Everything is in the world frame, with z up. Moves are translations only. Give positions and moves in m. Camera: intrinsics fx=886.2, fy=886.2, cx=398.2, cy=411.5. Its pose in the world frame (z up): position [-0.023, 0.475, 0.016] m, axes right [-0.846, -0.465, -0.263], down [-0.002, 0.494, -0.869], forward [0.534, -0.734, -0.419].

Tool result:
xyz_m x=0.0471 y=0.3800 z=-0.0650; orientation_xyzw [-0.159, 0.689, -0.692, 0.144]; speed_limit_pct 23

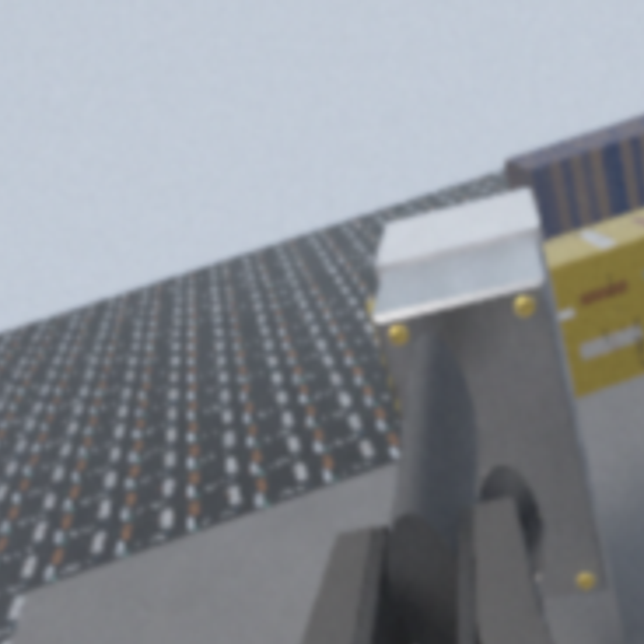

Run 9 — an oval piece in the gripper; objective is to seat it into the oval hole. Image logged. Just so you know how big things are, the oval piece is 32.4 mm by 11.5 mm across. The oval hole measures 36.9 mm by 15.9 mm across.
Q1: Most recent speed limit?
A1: 23%
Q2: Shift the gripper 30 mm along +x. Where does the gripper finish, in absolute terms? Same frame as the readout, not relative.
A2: x=0.0771 y=0.3800 z=-0.0650
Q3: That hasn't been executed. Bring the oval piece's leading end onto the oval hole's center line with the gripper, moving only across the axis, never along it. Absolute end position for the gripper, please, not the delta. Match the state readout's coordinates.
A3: x=0.0425 y=0.3779 z=-0.1158
